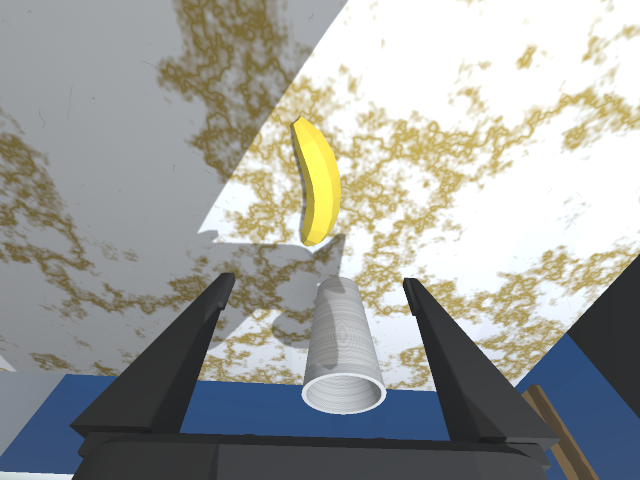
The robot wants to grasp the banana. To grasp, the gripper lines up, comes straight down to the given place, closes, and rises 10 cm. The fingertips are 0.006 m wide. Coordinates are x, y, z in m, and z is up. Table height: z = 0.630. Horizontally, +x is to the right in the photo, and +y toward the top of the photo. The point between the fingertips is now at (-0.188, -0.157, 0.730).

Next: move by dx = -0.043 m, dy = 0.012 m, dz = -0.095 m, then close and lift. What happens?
A finger hits the banana on the way in.

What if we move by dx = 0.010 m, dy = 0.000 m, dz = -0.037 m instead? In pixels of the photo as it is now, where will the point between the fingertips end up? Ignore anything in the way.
(334, 239)

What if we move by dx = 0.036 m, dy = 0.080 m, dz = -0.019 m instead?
(400, 116)
